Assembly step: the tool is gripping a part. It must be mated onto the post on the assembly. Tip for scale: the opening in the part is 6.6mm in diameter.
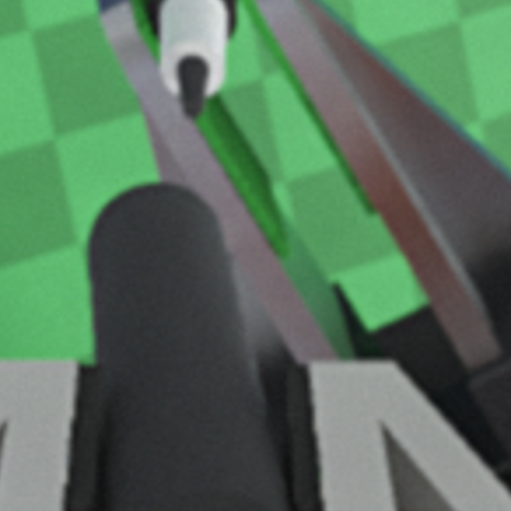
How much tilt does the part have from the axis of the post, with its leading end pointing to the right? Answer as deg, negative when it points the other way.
-4
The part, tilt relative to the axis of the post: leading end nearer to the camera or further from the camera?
Further
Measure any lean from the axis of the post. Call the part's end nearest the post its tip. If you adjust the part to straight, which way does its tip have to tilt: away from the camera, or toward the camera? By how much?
Toward the camera, 6 degrees
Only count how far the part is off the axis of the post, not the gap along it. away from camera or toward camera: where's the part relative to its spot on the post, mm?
toward camera, 2.2 mm
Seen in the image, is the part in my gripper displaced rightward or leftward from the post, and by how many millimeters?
Leftward, 2.6 mm
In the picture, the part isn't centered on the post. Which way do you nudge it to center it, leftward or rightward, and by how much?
Rightward, 2.6 mm
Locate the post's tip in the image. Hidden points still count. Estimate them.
[192, 109]
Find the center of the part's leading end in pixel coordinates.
[155, 246]
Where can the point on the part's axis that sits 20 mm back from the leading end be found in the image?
[173, 365]
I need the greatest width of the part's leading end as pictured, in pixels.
138 px
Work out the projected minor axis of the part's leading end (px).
131 px
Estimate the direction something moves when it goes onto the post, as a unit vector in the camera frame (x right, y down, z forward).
[0.01, -0.25, 0.97]
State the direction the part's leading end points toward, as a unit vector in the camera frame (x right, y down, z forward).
[-0.06, -0.15, 0.99]
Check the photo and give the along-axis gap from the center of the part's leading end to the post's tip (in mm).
30.0 mm
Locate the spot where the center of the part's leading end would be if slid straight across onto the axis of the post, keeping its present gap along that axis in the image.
[192, 276]
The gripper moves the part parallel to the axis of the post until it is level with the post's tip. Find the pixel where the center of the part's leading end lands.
[161, 83]
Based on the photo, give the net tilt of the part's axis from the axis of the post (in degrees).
7°
